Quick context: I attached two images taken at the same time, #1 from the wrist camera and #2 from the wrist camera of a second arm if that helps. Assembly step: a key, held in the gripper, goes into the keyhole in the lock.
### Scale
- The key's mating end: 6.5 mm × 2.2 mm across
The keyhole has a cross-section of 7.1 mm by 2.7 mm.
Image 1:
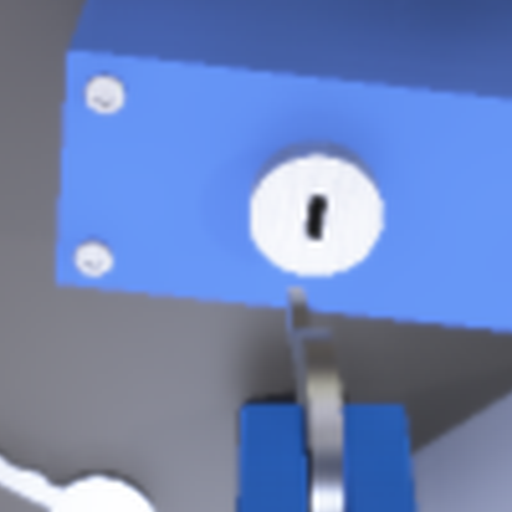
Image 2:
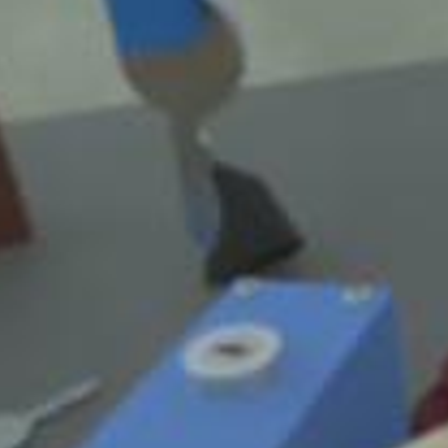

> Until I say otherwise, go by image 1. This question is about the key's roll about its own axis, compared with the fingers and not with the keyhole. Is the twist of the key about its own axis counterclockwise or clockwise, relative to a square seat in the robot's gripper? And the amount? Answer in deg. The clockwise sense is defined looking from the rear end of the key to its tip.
Unclear from this view: probably between 13° clockwise and 16° counterclockwise. I'd look again from closer, or from another side.
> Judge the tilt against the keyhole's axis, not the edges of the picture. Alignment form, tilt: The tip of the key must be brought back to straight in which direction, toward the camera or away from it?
The tip must be brought back 6° toward the camera.
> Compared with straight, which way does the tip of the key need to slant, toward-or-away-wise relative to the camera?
Toward the camera
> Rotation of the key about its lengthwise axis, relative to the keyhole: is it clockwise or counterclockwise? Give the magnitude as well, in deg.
Unclear from this view: probably between 11° clockwise and 19° counterclockwise. A closer look or another angle would help.
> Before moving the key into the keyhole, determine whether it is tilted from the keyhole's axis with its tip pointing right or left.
left
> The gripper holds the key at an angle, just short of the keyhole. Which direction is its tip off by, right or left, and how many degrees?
Left, 4 degrees
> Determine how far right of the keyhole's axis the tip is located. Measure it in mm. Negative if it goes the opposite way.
-3.4
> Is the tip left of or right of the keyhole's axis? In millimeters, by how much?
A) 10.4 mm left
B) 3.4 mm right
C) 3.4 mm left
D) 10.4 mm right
C
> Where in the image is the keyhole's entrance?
(315,217)
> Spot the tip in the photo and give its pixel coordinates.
(294,294)
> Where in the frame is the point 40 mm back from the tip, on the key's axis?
(322,455)
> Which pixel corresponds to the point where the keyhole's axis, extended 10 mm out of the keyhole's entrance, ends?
(318,251)
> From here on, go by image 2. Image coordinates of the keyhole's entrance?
(231,350)
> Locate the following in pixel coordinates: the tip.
(209,247)
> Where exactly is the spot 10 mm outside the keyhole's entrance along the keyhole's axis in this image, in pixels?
(220,303)
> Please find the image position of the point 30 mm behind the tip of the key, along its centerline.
(184,81)
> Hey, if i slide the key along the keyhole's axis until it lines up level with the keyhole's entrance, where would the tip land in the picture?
(231,340)
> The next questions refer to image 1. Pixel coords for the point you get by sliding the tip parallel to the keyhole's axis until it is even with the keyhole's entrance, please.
(292,225)
